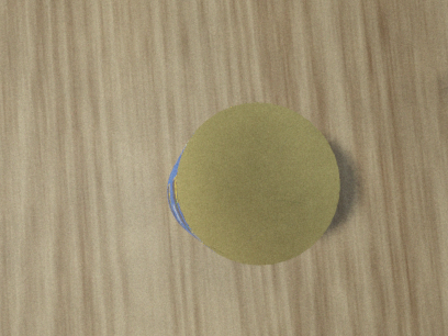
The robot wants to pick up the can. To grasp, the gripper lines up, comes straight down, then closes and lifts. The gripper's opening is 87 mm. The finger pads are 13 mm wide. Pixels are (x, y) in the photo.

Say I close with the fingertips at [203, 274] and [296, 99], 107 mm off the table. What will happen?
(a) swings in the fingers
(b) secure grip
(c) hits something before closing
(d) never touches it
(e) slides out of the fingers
b
